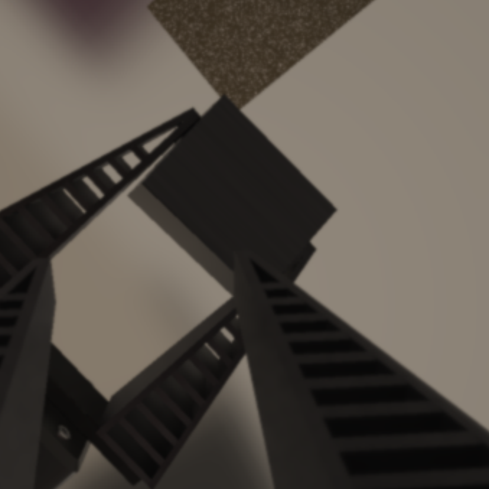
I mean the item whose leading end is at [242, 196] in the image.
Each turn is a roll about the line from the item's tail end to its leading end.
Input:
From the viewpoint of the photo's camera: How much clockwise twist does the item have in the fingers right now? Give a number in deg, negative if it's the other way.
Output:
-5
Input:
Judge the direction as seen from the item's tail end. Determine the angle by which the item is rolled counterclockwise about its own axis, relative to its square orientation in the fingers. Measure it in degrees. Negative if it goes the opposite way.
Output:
-5
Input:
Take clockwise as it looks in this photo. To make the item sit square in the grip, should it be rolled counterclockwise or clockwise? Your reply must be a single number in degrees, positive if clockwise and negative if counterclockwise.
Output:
5
